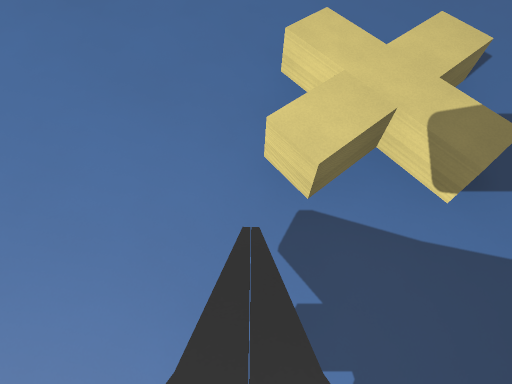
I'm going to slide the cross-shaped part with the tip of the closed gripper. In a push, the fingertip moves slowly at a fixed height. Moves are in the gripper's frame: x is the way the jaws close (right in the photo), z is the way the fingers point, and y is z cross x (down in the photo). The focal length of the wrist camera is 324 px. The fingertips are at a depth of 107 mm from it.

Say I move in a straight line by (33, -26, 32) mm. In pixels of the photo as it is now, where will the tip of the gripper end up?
(334, 147)

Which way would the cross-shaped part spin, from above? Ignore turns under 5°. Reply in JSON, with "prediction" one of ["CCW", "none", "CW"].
{"prediction": "none"}

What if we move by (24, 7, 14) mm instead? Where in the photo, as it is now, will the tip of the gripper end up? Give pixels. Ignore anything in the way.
(315, 243)

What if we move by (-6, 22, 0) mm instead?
(232, 300)

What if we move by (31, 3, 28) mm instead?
(325, 218)
